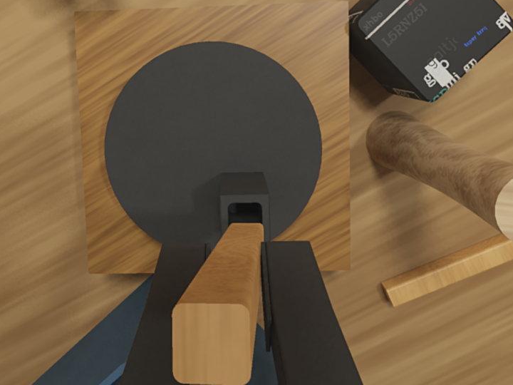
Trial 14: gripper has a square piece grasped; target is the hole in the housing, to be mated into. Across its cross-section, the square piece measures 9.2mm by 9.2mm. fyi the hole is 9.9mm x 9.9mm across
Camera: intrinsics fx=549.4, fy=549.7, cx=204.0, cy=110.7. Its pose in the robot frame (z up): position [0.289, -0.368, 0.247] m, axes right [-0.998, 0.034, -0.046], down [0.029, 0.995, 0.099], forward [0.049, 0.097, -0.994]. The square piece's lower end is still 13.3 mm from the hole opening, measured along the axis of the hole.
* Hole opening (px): (245, 219)
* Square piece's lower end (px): (246, 240)
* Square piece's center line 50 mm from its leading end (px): (232, 281)
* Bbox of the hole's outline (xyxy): [227, 202, 262, 236]
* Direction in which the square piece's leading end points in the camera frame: [0.13, 0.09, 0.99]
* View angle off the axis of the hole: 16.8°
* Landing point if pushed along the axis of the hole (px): (245, 225)
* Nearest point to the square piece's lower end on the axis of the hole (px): (246, 234)
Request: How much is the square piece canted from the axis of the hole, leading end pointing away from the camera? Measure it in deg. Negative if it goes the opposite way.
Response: 11.0
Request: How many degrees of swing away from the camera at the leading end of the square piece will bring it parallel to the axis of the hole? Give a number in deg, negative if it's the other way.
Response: -11.0
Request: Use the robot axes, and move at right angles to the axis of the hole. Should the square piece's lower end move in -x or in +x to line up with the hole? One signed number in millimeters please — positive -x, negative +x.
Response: 0
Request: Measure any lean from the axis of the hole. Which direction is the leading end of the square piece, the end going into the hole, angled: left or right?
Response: right
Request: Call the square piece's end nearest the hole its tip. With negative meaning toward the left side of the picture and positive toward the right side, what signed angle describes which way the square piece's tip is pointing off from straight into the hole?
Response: +3.6°
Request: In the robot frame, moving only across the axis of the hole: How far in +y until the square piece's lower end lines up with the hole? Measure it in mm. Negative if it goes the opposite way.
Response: -2
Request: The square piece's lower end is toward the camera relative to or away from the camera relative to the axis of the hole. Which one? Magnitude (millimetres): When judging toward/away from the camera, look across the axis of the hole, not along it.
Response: Away, 2 mm
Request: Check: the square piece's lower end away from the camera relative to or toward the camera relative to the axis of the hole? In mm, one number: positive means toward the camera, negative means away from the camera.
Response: -2
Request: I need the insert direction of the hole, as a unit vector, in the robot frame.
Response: [0.00, 0.00, -1.00]
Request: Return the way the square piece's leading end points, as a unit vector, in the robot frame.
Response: [-0.07, 0.19, -0.98]
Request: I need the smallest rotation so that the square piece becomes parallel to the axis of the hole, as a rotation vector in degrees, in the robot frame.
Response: [-11, -4, 0]
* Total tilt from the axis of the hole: 11.6°
